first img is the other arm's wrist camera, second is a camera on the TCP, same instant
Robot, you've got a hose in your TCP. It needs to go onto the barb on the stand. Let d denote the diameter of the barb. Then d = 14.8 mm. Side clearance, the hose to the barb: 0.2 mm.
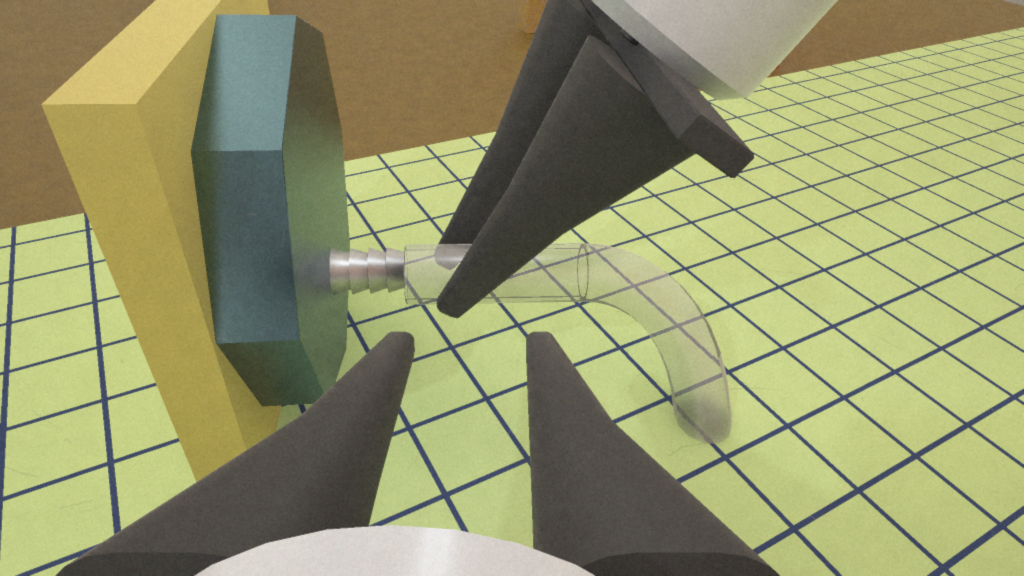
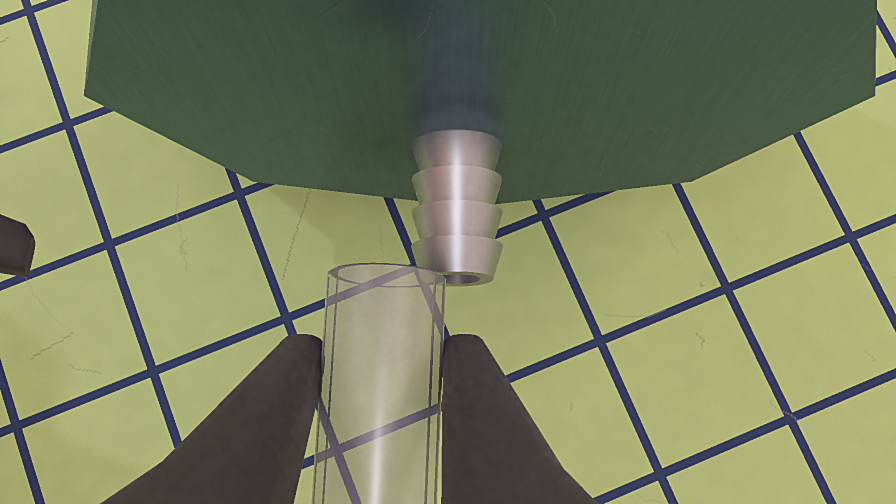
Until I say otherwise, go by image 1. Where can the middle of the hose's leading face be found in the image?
[405, 274]
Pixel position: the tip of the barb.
[404, 269]
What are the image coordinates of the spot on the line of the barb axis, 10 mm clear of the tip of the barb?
[436, 268]
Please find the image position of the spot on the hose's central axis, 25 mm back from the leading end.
[488, 273]
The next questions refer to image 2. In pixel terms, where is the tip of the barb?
[457, 279]
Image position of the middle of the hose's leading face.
[386, 275]
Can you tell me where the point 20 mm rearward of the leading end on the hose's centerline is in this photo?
[379, 407]
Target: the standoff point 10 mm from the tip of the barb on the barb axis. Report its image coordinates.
[457, 341]
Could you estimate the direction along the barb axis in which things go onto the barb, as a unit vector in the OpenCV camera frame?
[0.00, -0.97, 0.23]
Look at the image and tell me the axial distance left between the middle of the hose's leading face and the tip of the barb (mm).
1 mm
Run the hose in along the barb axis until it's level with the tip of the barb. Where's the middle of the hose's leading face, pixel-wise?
[386, 270]
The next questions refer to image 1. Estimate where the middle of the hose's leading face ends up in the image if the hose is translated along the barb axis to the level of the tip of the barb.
[403, 274]
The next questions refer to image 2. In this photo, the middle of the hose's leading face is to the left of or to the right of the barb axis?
Left
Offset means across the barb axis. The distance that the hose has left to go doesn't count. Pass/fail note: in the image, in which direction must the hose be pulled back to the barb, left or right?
Right
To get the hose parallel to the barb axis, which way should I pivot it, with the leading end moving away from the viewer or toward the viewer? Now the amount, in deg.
0 degrees
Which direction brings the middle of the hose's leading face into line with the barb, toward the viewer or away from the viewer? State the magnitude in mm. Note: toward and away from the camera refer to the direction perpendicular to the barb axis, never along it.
Away, 6 mm
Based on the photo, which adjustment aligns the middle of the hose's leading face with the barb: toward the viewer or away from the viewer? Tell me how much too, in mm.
Away, 6 mm
